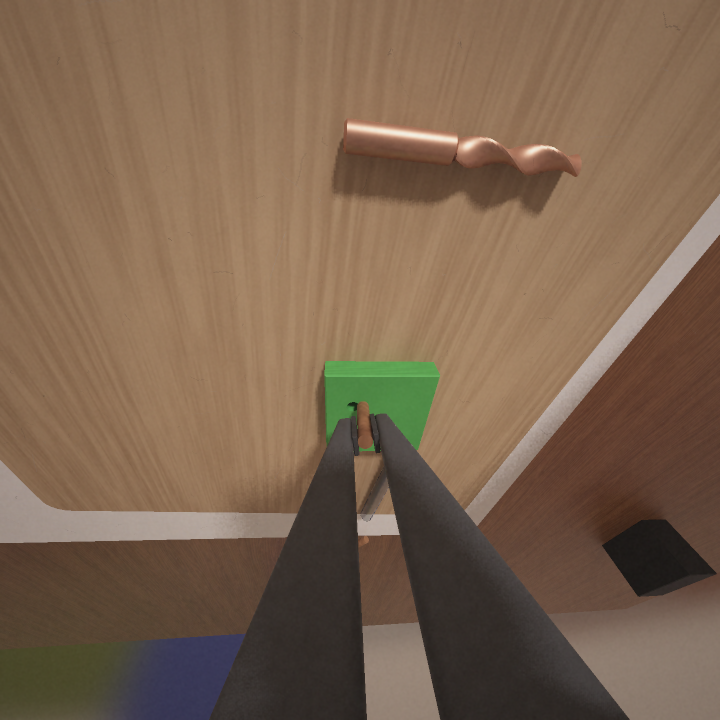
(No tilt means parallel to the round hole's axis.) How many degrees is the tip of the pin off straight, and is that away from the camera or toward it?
22°, away from the camera
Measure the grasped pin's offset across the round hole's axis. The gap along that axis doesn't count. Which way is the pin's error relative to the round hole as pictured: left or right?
Right
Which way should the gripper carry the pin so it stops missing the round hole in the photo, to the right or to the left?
It should carry it to the left.
